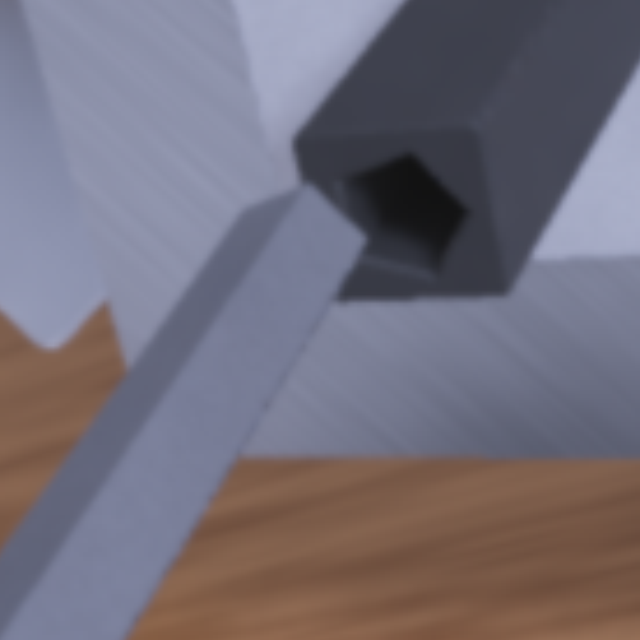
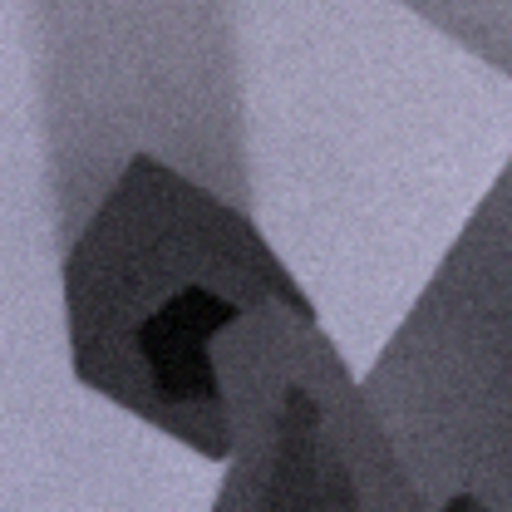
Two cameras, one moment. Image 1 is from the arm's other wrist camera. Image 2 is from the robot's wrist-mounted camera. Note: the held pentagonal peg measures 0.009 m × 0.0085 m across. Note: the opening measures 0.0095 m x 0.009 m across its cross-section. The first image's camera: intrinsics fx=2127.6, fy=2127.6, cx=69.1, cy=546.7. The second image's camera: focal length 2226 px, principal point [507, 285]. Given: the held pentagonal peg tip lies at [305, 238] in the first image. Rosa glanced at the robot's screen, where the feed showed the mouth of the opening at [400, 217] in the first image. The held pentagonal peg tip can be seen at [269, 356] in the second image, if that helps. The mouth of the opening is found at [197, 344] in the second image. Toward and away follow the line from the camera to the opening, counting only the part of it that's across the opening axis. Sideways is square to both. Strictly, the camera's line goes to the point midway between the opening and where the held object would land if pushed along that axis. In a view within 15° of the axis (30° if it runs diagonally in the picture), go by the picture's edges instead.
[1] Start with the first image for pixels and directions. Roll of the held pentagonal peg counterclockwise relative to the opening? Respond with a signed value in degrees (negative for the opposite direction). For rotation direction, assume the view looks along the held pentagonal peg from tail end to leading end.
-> -1
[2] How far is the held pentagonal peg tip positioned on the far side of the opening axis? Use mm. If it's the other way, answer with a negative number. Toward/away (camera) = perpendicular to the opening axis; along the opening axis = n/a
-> -0.3
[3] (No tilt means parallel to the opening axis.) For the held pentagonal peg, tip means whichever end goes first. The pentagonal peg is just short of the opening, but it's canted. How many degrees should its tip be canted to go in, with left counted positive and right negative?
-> -2°
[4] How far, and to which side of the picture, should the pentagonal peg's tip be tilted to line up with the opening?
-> 2° to the right
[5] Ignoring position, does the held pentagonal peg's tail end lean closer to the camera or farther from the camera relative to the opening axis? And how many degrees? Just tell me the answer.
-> Farther, 1 degree
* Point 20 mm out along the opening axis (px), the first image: [305, 356]
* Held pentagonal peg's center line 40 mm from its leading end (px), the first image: [72, 594]
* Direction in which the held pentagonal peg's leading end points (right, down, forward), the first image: [0.40, -0.60, 0.69]
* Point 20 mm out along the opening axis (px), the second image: [219, 400]
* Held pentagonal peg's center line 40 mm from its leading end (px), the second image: [318, 485]
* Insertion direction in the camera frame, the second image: [-0.21, -0.17, 0.96]
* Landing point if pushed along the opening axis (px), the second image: [256, 332]
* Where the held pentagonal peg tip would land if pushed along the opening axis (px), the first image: [349, 178]
